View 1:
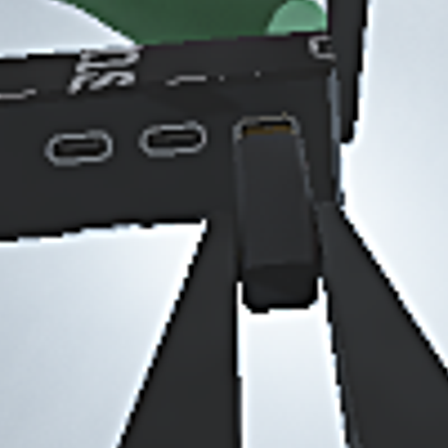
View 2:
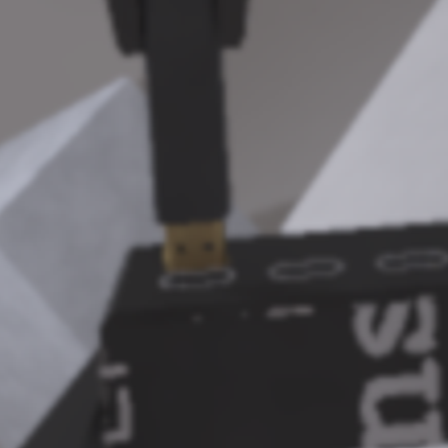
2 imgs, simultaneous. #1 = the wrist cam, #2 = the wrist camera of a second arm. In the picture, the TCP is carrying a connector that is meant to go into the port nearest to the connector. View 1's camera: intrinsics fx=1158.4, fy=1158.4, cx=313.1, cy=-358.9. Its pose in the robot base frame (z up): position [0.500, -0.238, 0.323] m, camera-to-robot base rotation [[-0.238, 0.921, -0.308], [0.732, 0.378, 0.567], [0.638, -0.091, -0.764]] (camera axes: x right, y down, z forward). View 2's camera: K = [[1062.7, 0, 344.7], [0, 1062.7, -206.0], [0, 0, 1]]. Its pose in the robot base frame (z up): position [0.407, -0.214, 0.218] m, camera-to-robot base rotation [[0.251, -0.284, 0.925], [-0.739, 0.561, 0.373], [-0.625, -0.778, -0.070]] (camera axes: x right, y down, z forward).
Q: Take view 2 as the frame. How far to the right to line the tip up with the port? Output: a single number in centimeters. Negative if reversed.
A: 0.0
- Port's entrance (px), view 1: [266, 130]
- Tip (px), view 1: [266, 134]
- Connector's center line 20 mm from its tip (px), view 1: [272, 191]
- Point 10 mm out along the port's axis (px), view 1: [268, 157]
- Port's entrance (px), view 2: [197, 278]
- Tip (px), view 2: [196, 267]
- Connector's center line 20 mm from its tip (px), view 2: [187, 120]
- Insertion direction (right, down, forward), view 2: [0.06, 1.00, 0.00]
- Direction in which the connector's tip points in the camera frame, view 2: [0.06, 1.00, 0.00]
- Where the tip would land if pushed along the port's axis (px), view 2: [197, 278]
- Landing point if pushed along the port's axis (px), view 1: [266, 130]
